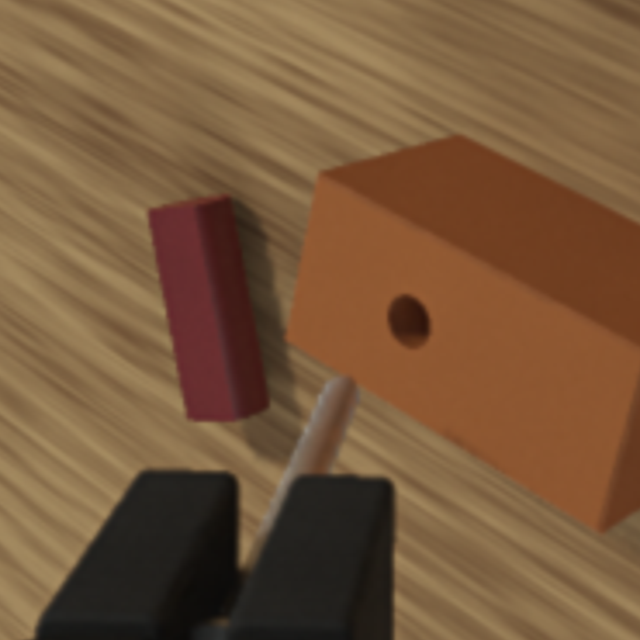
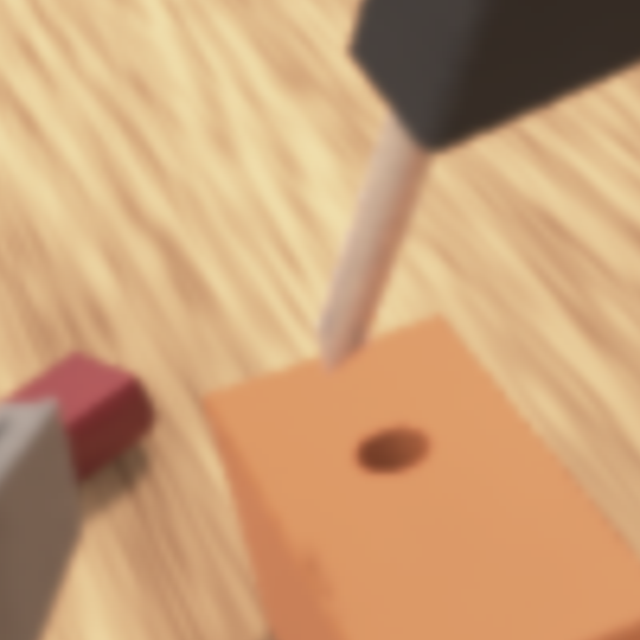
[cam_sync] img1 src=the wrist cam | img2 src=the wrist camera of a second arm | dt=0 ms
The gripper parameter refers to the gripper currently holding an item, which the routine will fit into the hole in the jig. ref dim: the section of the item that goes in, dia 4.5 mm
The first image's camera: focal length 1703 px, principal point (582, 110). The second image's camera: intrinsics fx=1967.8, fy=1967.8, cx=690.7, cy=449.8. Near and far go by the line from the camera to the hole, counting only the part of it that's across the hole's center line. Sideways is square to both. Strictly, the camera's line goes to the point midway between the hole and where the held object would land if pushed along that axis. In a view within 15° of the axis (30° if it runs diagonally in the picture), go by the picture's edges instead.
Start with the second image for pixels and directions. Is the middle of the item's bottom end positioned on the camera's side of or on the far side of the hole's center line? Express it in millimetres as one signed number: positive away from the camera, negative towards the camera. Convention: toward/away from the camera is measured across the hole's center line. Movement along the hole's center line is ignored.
-1.6

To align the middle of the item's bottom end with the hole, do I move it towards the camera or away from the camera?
Away

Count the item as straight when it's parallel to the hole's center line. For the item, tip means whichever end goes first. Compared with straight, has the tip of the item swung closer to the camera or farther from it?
farther

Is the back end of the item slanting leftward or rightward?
It slants rightward.

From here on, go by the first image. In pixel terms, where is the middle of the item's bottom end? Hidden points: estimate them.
(349, 377)

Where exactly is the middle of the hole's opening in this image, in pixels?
(409, 321)

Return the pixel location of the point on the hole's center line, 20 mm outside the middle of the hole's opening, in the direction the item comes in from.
(300, 365)

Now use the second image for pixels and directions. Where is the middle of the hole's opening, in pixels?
(393, 450)

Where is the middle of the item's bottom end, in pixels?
(328, 371)

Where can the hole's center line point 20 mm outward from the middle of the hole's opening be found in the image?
(351, 266)

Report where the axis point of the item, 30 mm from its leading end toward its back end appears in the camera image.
(395, 179)

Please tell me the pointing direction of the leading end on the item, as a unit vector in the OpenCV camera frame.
[-0.32, 0.45, 0.83]

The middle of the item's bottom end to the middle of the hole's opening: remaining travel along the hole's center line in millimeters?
10.9 mm

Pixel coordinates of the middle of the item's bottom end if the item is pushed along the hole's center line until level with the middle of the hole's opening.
(352, 469)

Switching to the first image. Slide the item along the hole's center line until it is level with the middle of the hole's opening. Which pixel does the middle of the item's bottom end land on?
(406, 352)

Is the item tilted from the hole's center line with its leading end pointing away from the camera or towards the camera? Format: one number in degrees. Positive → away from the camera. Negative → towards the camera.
31

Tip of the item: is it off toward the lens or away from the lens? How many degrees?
Away from the lens, 31°

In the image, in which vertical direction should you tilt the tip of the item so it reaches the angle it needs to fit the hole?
Down

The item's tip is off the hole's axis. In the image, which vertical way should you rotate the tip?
Down
